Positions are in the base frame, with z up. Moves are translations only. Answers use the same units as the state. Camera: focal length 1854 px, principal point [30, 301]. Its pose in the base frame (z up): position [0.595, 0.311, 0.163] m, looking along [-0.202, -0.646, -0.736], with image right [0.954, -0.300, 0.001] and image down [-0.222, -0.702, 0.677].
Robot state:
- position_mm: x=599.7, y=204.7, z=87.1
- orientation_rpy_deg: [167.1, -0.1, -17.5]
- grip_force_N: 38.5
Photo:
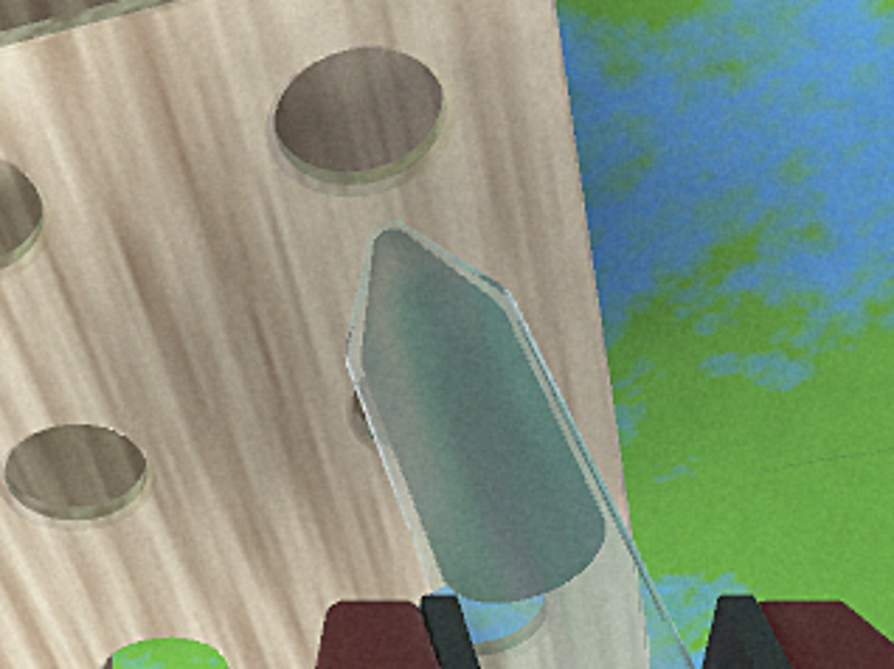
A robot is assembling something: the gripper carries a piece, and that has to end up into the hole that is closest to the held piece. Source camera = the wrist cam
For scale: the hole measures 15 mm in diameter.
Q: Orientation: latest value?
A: [167.1, -0.1, -17.5]
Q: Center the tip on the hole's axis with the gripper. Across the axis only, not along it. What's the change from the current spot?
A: x=-0.2, y=0.0, z=0.0
